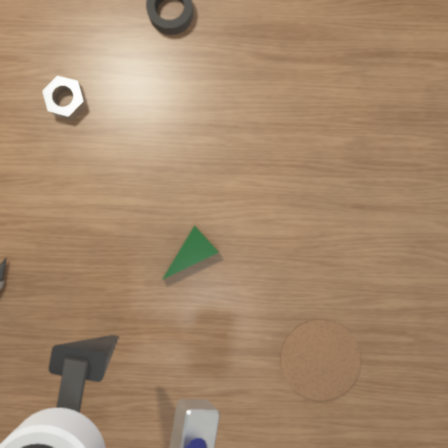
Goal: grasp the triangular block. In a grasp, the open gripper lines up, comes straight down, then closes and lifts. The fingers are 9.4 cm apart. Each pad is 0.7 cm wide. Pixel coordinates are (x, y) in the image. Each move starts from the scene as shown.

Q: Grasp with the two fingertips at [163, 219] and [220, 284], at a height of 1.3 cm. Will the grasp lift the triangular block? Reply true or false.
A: true

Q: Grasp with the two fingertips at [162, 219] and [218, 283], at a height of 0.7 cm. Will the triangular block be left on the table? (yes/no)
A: no

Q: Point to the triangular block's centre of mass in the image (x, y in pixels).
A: [192, 252]
